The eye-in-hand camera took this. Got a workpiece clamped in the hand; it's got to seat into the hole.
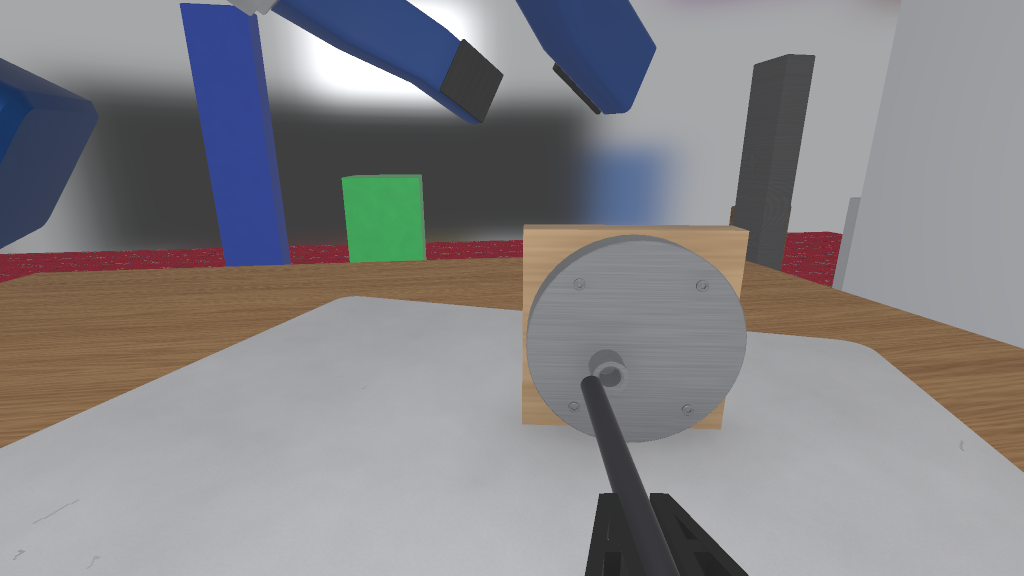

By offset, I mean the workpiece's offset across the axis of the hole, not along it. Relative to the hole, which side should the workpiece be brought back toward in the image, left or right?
Right
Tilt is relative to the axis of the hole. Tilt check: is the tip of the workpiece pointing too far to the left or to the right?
left
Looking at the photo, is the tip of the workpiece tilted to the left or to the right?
To the left.
